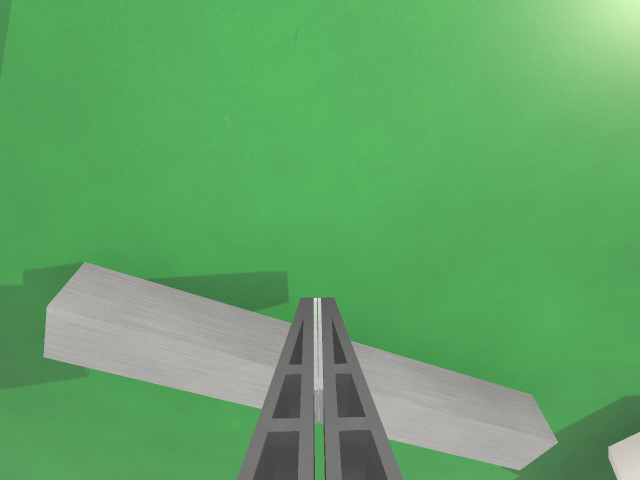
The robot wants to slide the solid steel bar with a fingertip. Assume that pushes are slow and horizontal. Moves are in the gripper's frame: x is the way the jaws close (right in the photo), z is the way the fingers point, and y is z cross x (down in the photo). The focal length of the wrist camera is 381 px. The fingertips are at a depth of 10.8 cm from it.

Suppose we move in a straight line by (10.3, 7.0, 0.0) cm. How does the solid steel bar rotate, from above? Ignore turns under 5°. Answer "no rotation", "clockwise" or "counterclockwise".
no rotation
